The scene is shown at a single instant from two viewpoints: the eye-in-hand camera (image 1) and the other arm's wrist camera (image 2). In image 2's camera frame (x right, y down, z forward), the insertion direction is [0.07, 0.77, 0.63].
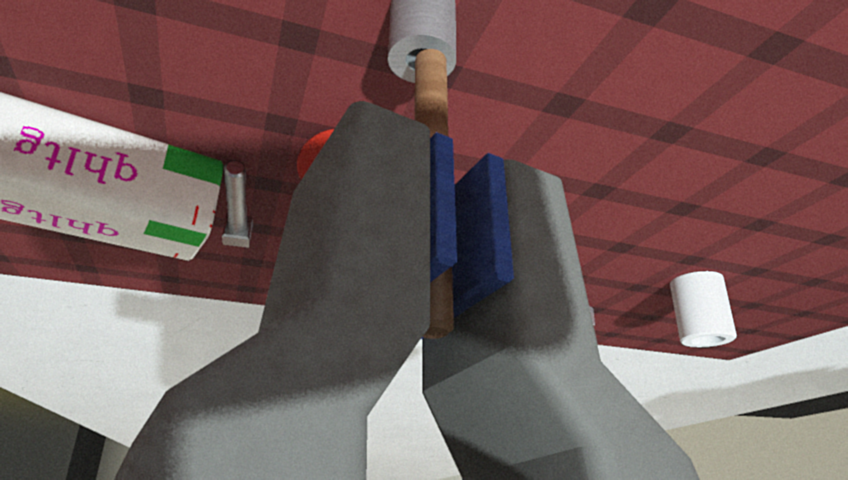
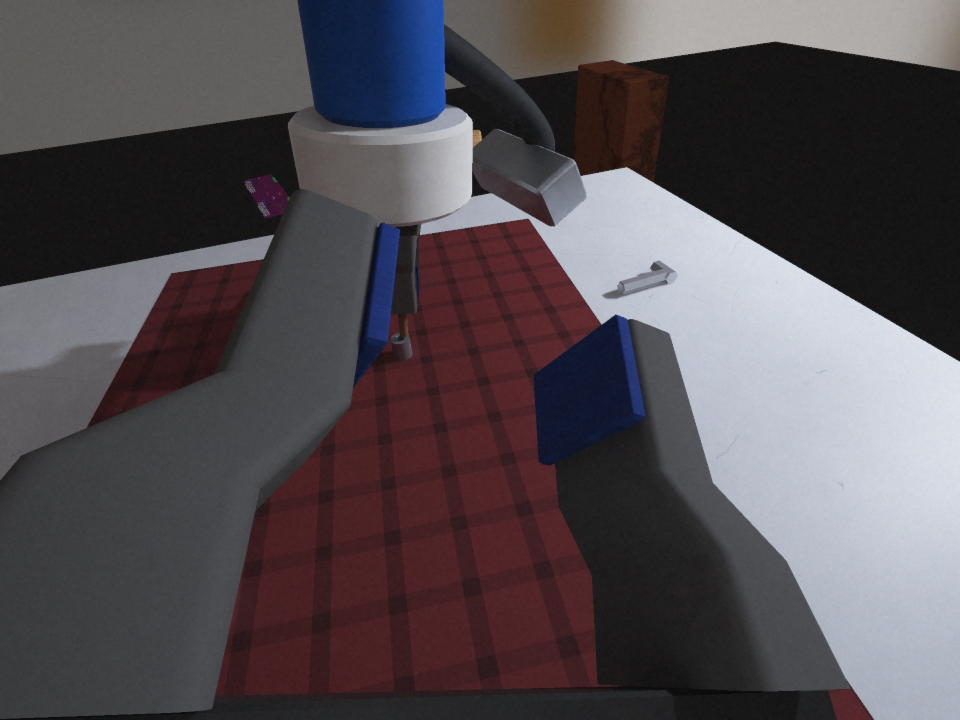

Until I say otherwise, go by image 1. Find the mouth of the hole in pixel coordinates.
[422, 60]
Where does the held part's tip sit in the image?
[430, 58]
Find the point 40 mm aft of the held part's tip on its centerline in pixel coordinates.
[432, 316]
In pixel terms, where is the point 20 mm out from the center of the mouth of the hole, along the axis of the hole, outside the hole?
[419, 175]
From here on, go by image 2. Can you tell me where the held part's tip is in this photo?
[404, 335]
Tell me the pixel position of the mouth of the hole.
[399, 338]
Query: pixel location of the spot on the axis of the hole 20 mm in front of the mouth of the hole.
[393, 306]
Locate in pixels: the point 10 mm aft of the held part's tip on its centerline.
[402, 319]
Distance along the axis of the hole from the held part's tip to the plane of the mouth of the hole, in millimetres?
2 mm
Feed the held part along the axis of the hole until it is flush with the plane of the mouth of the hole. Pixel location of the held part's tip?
[404, 338]
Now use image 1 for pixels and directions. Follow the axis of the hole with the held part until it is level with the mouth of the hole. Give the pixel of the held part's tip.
[430, 49]
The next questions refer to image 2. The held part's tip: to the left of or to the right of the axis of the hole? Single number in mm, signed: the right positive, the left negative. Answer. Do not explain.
+2
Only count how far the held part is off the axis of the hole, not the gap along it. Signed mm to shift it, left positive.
2 mm
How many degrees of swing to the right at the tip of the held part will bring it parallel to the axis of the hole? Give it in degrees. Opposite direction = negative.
+5.6
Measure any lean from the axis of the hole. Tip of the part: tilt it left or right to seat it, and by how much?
Right by 5.6°
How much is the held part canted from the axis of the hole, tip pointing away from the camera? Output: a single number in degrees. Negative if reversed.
-1.0
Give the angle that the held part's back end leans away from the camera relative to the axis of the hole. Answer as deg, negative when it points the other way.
+1.0
